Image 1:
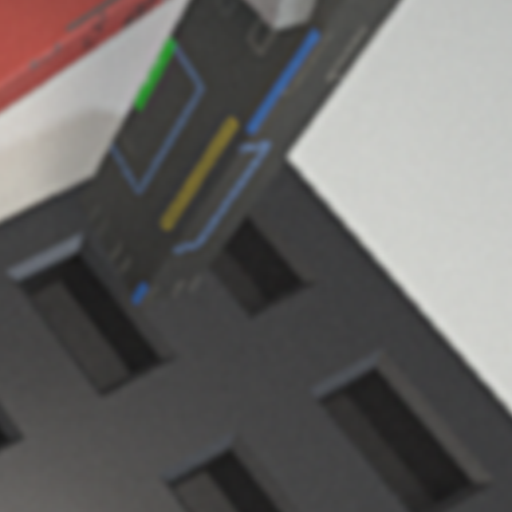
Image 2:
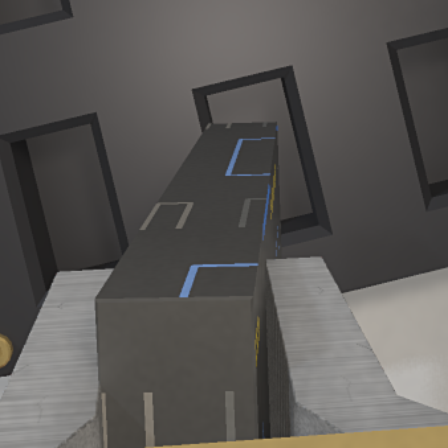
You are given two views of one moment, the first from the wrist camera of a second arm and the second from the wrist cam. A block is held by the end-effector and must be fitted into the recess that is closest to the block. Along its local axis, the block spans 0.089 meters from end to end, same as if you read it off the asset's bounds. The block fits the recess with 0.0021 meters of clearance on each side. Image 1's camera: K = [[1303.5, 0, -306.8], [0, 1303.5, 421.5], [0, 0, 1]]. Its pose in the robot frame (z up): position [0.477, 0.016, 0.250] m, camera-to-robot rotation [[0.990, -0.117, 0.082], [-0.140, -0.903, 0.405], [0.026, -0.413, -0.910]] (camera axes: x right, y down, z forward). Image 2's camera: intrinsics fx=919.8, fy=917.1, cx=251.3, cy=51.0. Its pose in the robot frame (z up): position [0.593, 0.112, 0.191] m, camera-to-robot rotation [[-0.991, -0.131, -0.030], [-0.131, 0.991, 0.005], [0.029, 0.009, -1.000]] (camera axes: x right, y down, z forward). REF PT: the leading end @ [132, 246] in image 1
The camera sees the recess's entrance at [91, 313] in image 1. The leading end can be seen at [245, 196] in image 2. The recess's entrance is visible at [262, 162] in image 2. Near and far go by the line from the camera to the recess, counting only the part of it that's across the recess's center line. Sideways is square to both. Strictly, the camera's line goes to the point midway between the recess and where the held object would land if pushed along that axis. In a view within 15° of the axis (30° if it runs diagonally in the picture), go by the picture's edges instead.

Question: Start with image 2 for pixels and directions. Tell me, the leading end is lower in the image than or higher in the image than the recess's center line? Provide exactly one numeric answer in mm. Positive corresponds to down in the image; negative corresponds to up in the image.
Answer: 3.3
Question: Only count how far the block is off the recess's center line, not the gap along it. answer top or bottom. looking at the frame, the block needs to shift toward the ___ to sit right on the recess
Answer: top
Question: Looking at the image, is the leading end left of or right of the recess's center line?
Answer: Left
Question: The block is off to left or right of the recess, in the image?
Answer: Left
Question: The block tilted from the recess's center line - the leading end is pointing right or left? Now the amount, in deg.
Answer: Right, 4 deg
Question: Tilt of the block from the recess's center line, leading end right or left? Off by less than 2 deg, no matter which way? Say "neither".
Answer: Right
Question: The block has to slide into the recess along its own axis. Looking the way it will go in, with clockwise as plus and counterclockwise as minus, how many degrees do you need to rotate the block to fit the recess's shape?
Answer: -11°
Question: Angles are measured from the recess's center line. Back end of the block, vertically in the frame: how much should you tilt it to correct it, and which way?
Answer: 3°, up
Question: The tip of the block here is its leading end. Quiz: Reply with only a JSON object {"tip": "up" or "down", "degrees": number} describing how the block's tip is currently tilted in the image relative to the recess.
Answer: {"tip": "up", "degrees": 3}
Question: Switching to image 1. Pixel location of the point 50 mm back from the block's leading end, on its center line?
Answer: [249, 60]
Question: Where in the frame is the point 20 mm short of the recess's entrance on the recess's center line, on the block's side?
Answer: [123, 262]
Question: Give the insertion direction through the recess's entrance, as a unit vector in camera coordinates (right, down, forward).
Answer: [-0.03, 0.41, 0.91]
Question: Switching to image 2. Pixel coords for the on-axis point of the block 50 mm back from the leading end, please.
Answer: [222, 293]
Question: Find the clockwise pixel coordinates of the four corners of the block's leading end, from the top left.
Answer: [208, 123], [277, 121], [282, 269], [214, 270]
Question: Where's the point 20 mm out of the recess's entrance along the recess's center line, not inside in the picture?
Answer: [267, 177]
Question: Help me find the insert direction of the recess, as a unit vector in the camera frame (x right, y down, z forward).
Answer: [-0.03, -0.01, 1.00]
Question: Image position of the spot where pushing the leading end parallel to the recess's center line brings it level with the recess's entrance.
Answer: [243, 179]
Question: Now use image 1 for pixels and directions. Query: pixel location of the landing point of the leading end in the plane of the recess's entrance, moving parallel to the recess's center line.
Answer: [101, 296]
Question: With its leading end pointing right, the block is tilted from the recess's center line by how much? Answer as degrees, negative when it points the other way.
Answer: 0
